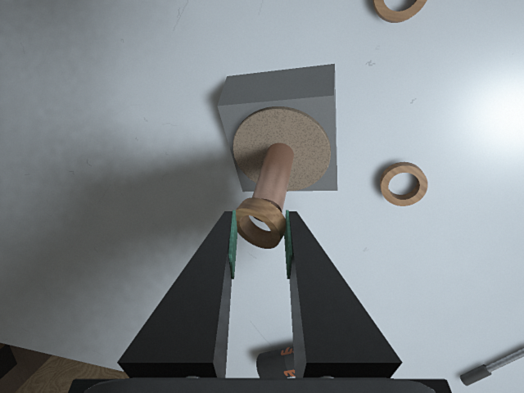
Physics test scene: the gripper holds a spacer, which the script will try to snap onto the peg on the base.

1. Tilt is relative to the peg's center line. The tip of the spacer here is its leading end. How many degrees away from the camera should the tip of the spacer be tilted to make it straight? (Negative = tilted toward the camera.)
4°
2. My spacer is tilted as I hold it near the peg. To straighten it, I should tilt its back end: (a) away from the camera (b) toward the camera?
b
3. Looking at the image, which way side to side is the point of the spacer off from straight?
Right
